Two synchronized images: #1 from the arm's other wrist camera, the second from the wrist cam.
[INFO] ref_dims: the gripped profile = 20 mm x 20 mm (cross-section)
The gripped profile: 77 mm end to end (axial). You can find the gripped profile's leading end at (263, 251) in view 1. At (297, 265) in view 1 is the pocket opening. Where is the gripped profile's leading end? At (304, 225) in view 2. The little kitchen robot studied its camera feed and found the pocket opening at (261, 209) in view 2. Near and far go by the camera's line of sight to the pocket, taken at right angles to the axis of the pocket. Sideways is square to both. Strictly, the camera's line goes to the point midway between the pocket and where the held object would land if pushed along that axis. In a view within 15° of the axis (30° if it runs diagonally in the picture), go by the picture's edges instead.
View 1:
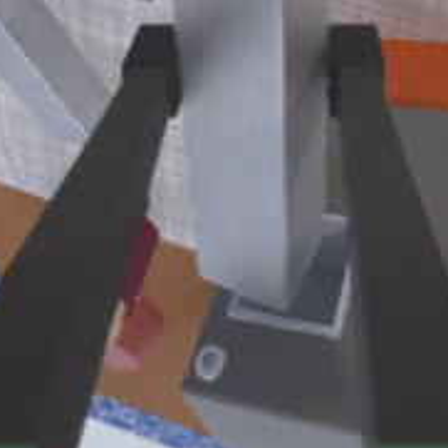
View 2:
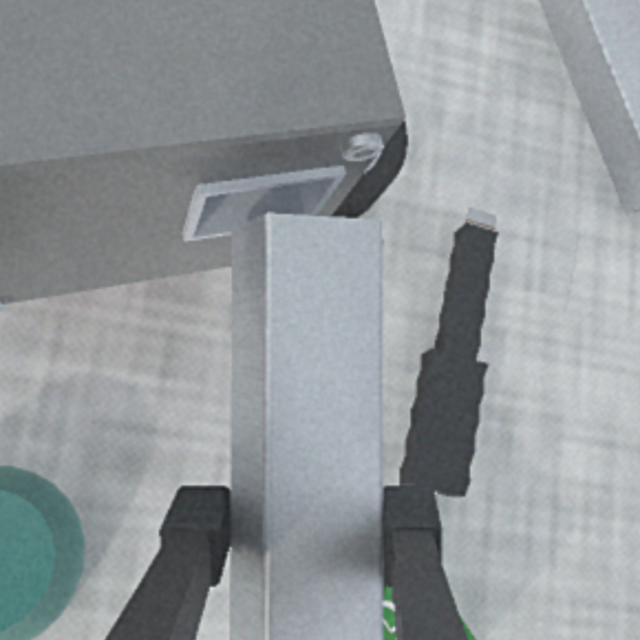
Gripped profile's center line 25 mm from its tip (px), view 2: (304, 376)
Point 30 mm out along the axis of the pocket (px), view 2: (302, 387)
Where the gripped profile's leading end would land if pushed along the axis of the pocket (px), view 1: (267, 260)
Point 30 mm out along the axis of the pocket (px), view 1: (258, 183)
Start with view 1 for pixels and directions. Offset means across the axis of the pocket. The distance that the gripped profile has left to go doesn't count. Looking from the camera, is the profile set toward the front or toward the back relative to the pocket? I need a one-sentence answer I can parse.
It is set toward the back.
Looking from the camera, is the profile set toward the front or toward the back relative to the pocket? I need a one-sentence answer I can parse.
It is set toward the back.
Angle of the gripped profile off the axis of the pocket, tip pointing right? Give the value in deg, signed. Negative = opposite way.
-15.5
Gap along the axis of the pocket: 3.8 mm
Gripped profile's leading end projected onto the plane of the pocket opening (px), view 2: (299, 203)
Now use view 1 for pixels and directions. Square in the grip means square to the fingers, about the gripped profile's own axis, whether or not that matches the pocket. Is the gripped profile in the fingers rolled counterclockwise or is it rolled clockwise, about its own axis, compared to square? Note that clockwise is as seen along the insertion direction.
Clockwise
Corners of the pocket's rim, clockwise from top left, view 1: (267, 210), (357, 224), (332, 327), (235, 307)
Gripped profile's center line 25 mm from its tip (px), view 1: (259, 166)
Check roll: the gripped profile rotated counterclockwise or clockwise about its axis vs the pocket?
Clockwise
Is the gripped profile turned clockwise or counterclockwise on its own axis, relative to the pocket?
Clockwise
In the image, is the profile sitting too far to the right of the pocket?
No
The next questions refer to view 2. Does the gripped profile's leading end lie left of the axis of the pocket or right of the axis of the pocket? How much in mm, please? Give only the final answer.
6.4 mm right
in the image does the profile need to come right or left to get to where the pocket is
left
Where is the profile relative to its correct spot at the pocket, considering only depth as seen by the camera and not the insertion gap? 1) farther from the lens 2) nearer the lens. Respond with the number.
1
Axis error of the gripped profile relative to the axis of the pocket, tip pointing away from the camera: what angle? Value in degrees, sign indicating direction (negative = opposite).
-7.6
